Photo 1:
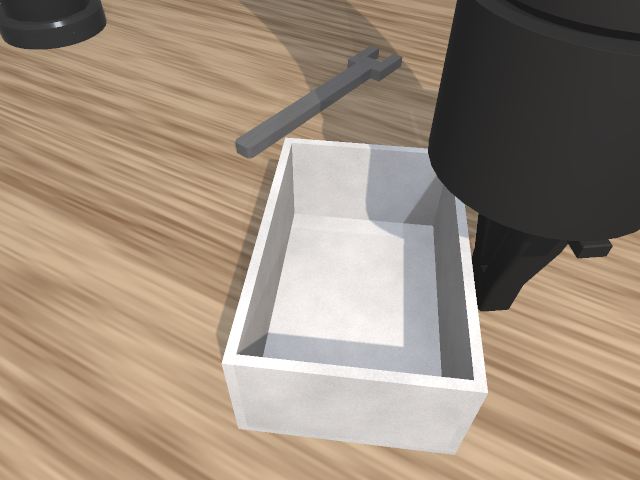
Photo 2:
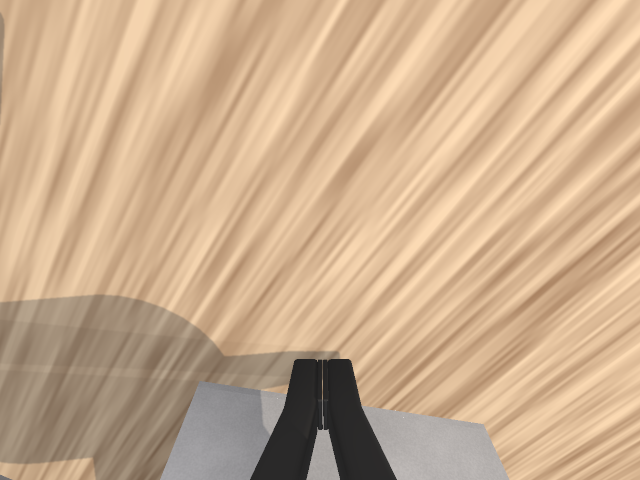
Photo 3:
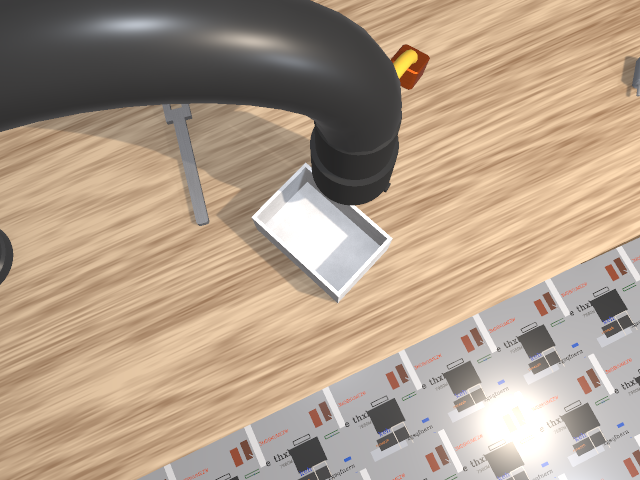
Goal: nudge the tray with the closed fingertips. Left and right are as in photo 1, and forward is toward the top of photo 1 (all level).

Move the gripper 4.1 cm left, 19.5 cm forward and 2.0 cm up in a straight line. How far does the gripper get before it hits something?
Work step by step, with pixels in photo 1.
Path of the gripper's tip: (487, 291) to (376, 63)
Height above the table: 0.5 cm to 2.5 cm
After 2.5 cm, a finger hits the tray at (459, 161).
Answer: About 2.5 cm
